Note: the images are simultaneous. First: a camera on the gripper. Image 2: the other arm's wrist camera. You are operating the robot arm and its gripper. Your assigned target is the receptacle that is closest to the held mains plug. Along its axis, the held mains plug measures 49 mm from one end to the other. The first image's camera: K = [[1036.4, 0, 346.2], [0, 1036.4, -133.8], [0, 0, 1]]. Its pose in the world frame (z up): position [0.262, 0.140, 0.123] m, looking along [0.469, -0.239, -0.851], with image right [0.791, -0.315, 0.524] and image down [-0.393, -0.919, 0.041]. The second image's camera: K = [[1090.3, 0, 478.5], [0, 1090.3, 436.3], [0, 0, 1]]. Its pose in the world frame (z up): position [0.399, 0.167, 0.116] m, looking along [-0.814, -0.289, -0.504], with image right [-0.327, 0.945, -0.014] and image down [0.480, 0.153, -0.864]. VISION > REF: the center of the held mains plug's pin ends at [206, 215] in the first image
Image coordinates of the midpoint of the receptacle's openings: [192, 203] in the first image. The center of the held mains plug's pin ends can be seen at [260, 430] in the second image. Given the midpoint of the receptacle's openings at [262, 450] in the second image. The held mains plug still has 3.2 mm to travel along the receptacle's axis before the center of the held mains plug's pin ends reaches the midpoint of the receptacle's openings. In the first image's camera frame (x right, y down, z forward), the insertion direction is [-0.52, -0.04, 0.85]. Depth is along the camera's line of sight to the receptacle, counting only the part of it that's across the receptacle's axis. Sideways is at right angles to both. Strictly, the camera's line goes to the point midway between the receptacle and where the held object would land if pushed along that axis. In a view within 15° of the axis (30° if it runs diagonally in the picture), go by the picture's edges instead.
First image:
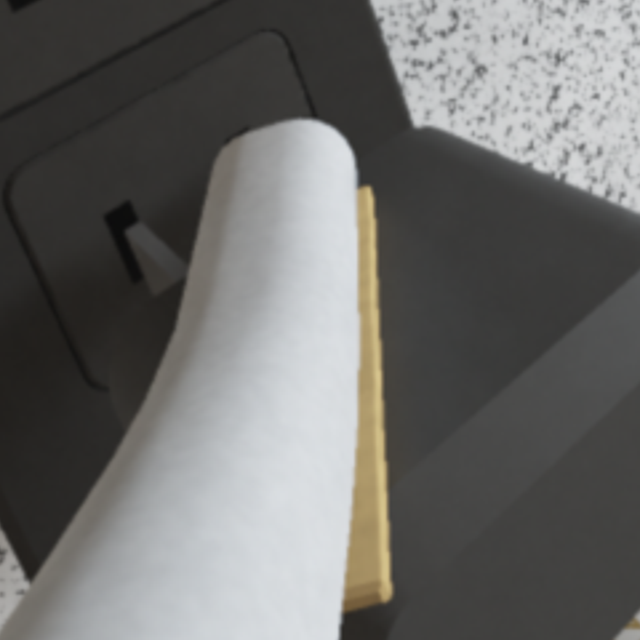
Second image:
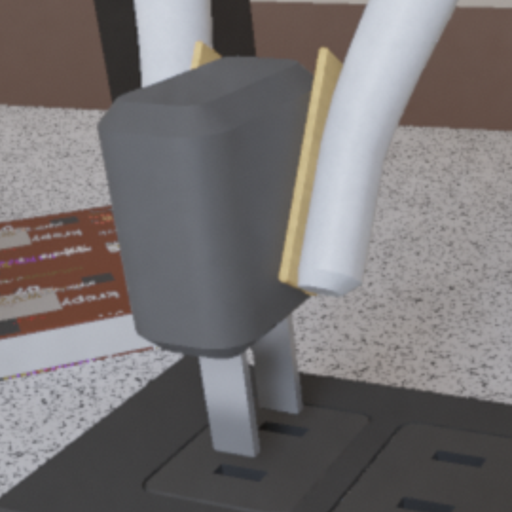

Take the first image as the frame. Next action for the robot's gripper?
It's lined up and straight, so slide it straight in.
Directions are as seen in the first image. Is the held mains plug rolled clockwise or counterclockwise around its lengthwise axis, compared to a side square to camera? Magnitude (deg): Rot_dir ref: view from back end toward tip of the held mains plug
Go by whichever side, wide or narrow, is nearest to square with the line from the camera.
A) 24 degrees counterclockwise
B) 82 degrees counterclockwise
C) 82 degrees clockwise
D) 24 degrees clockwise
D
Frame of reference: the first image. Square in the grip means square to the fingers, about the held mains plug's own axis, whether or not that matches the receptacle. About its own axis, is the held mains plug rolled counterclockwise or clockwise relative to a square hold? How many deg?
0 degrees
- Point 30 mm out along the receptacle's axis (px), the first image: [368, 344]
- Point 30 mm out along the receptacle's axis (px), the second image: [236, 251]
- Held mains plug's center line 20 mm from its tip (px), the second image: [242, 300]
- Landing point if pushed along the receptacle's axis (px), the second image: [262, 450]
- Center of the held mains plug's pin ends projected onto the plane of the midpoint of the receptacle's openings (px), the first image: [192, 203]
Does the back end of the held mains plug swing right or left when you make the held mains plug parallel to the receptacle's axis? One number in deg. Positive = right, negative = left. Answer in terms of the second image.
0
